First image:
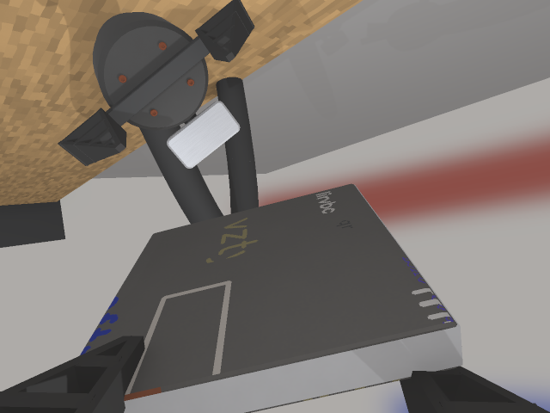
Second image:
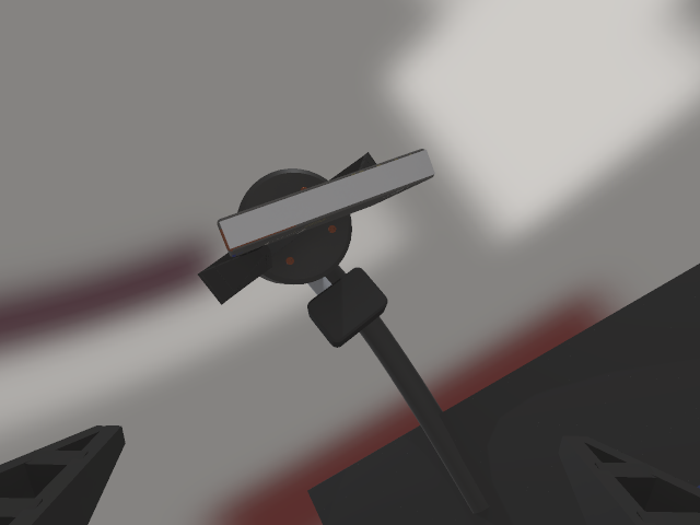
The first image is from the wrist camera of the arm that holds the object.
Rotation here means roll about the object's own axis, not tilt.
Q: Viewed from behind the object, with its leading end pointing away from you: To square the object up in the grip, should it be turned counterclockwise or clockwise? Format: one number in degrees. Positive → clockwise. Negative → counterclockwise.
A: 16
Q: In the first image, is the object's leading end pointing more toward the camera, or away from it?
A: away
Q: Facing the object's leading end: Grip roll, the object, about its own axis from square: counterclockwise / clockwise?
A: clockwise
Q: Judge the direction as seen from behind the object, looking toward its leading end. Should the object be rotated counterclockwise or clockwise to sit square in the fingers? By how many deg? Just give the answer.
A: clockwise, 16°
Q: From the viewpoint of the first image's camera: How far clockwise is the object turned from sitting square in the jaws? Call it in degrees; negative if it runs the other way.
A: -16
